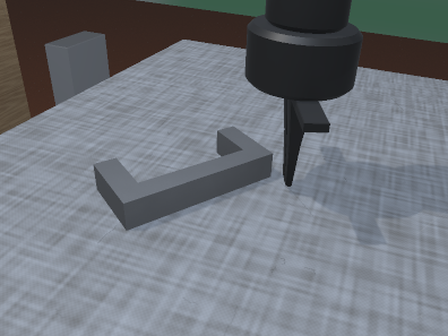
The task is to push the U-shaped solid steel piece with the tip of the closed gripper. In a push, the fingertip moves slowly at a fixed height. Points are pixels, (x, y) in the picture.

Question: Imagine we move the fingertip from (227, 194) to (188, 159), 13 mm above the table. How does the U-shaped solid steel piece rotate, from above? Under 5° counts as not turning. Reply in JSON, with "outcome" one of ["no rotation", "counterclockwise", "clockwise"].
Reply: {"outcome": "counterclockwise"}
